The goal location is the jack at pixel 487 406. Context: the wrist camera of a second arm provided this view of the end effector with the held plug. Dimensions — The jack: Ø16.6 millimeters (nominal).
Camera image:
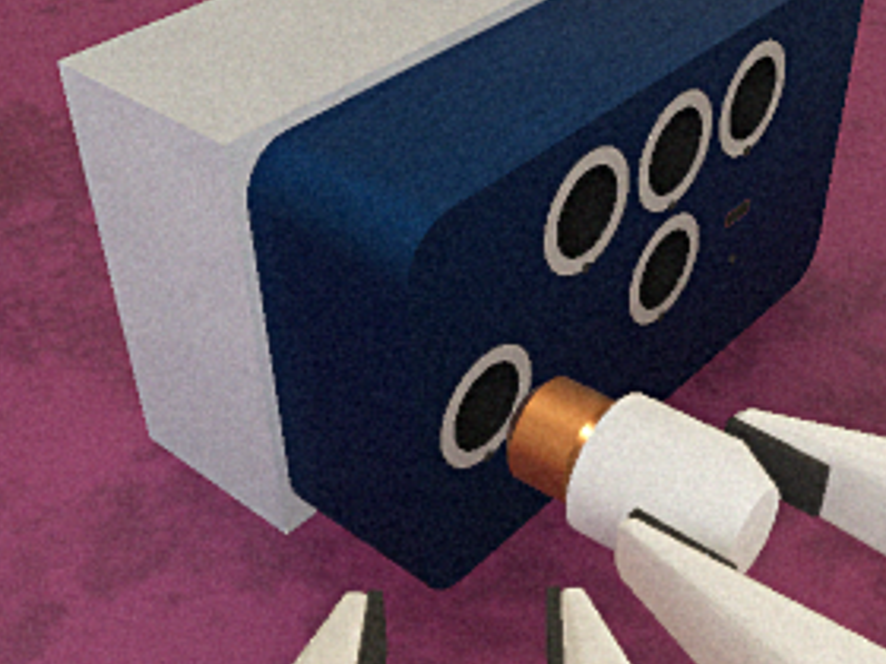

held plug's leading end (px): (529, 421)
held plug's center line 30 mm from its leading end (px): (708, 512)
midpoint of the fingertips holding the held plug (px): (679, 485)
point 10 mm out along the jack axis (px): (534, 433)
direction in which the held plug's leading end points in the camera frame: [-0.80, -0.38, 0.46]
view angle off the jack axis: 60°
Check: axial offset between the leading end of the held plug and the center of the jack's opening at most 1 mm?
no
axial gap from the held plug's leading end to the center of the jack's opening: 17.9 mm
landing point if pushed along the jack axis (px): (438, 369)
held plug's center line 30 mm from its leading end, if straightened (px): (702, 519)
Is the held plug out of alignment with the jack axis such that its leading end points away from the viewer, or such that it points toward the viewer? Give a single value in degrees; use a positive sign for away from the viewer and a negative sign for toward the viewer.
-2
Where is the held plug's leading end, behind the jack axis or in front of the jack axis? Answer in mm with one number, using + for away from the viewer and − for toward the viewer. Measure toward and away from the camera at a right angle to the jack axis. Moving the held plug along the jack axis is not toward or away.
-18.6
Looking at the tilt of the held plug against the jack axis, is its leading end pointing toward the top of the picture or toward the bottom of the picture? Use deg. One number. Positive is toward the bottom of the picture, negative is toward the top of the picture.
+2
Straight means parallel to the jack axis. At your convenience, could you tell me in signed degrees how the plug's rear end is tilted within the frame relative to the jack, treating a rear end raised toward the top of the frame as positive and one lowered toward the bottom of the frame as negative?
+2°
